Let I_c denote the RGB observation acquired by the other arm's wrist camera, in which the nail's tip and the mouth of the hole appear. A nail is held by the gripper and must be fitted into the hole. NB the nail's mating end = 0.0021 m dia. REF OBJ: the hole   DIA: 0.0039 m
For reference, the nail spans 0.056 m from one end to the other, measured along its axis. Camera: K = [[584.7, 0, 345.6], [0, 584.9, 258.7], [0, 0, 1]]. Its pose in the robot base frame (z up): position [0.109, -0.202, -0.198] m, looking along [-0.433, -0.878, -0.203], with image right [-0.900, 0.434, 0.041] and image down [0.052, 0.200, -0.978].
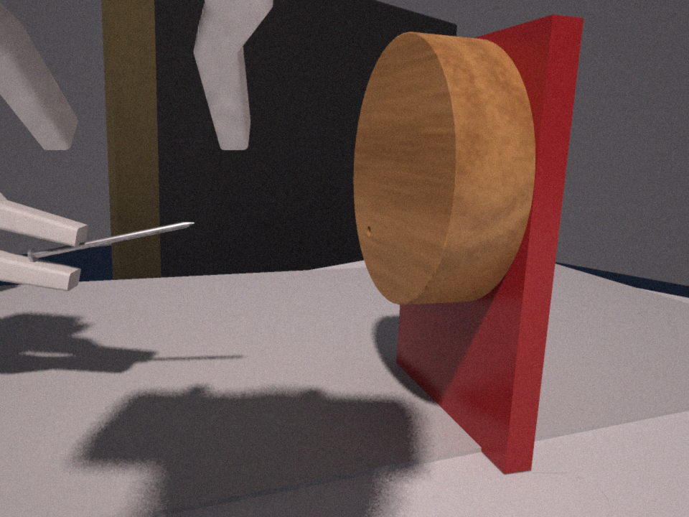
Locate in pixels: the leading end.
[194, 222]
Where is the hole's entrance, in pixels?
[368, 231]
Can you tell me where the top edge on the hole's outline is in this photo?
[368, 225]
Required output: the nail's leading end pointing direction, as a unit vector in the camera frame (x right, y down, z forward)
[0.98, -0.20, -0.02]
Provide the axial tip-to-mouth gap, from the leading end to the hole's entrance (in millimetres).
61.8 mm
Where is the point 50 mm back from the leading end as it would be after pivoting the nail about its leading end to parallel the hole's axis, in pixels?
[26, 223]
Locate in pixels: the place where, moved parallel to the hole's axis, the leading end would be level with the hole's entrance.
[369, 222]
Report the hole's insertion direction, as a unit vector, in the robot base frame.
[-0.99, 0.15, 0.00]
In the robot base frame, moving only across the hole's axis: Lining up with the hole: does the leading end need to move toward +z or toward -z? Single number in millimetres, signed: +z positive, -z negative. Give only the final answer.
-3.3
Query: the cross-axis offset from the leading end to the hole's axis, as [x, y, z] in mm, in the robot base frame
[-0.1, -0.4, -3.3]
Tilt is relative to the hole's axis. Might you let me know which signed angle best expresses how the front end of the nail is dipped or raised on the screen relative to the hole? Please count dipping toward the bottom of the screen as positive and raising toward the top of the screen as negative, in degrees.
-11°
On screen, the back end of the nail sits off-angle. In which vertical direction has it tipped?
Down
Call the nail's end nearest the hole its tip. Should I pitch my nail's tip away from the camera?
Yes.
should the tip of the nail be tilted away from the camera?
yes
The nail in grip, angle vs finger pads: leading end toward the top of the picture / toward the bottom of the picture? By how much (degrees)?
Up, 26 degrees
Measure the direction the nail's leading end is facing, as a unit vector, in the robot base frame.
[-0.88, 0.41, 0.24]
